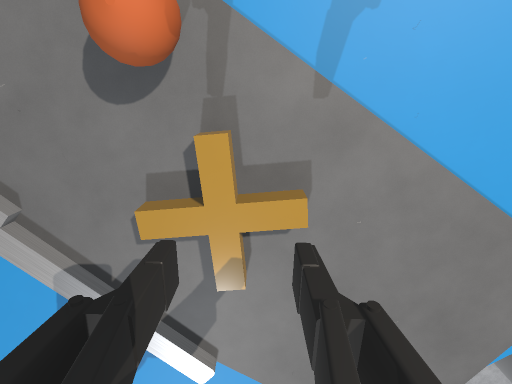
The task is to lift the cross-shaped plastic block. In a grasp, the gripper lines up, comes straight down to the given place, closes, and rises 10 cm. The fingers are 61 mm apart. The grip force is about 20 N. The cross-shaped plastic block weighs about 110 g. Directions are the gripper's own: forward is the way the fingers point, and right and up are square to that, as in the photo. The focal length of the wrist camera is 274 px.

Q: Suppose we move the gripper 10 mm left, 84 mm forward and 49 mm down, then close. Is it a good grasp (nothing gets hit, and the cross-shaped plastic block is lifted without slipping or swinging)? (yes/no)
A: yes

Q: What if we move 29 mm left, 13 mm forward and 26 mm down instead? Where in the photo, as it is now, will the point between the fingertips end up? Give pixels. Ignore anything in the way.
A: (189, 287)

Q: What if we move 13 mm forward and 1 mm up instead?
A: (237, 249)

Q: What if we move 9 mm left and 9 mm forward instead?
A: (220, 254)

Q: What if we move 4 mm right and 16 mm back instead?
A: (241, 282)
